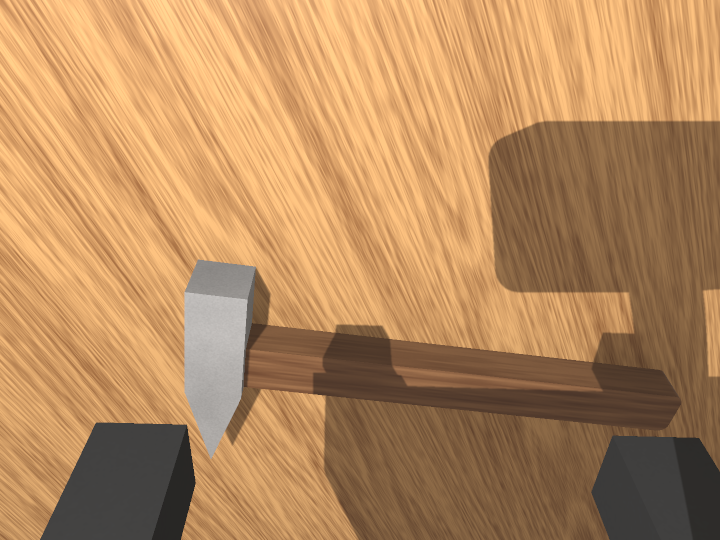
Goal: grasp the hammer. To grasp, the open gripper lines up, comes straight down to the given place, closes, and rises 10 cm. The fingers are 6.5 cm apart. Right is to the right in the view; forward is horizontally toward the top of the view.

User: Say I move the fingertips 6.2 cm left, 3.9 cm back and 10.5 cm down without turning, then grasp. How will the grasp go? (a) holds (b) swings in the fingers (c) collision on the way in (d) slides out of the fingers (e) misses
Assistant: a
